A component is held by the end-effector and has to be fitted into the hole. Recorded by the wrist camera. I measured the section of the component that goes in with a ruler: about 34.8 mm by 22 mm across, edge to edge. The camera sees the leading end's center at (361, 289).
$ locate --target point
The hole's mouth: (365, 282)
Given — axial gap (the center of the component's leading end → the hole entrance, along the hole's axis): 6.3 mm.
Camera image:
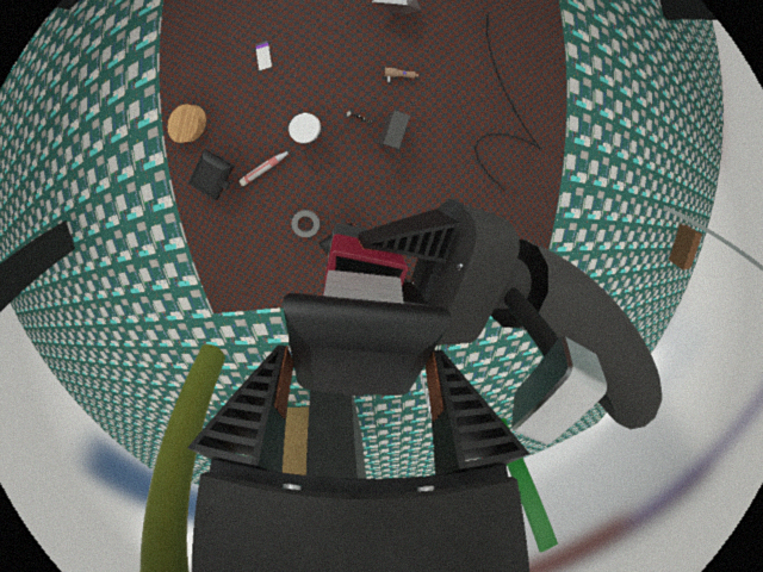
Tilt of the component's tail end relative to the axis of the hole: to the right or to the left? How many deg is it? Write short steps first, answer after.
Leading end at (361, 289)
30 mm back along its center line: (360, 338)
If it were straight, that would be at (367, 325)
The difference has a component of 8.7 px to the left
At about 2.38 px/mm, that's 8.7 / 2.38 = 3.7 mm
Its tail end leans asin(3.7 / 30) = 7° that way, so its leading end points to the right
Final answer: left, 7°
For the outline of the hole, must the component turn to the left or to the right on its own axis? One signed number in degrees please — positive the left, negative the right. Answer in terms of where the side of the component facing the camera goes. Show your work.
Across its leading end, its midline runs from (330, 286) to (393, 292)
Matched to the hole, that would run from (330, 283) to (392, 295)
So it's rolled about 7° to the left
Final answer: -7
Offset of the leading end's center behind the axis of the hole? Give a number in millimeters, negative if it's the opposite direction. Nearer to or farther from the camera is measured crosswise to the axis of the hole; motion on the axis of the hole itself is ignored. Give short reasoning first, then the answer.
Leading end at (361, 289), hole at (365, 282)
Gap along the axis ≈ 6.3 mm
Pushed straight in, it lands at (361, 283)
Its miss has a component of 0.6 px away from the viewer
Scale that way ≈ 1.67 px/mm
Offset = 0.6 / 1.67 = 0.4 mm
Final answer: 0.4
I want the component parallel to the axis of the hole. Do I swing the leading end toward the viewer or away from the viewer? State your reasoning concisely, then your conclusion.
Leading end at (361, 289)
30 mm back along its center line: (360, 338)
If it were straight, that would be at (367, 325)
The difference has a component of 13.2 px away from the viewer
At about 1.84 px/mm, that's 13.2 / 1.84 = 7.2 mm
Its tail end leans asin(7.2 / 30) = 14° that way, so its leading end points toward the viewer
Final answer: away
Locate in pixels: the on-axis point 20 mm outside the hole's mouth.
(368, 302)
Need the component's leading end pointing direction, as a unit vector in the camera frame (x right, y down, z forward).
[-0.03, -0.69, 0.72]
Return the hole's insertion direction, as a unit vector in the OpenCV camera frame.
[-0.13, -0.48, 0.87]
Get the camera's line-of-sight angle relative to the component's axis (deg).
44°
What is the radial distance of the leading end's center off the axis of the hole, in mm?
2.3 mm
